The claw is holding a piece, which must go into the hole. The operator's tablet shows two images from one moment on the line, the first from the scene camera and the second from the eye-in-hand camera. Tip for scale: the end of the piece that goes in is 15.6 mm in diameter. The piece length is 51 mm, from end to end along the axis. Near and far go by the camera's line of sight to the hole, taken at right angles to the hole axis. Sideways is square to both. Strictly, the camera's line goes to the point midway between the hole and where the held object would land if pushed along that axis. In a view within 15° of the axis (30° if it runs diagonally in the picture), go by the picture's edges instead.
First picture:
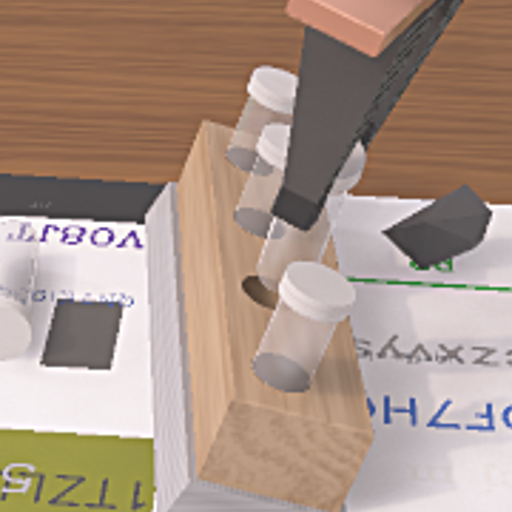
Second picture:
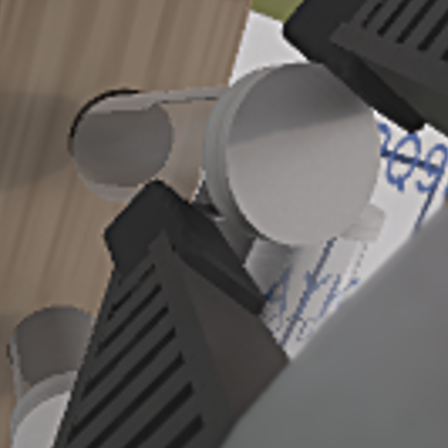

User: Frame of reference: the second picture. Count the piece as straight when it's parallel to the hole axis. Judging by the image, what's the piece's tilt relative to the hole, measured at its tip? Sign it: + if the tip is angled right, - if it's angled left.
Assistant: -18.7°

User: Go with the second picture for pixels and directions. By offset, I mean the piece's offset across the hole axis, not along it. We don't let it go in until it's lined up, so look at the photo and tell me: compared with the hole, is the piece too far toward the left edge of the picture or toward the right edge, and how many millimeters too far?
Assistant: Toward the left edge, 0.8 mm

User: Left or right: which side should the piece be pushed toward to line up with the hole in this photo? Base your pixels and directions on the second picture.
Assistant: right

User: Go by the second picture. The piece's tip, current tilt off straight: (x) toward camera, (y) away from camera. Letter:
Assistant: y

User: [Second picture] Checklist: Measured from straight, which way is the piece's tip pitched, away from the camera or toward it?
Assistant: The tip is pitched 8.8° away from the camera.
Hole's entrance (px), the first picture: [269, 293]
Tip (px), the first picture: [283, 275]
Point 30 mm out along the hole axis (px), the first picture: [308, 202]
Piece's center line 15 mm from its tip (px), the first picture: [296, 240]
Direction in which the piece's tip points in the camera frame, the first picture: [-0.21, 0.69, 0.69]
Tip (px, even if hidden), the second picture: [120, 148]
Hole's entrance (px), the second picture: [121, 140]
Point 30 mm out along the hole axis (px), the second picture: [162, 211]
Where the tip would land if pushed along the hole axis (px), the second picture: [112, 134]
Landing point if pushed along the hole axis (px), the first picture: [275, 295]
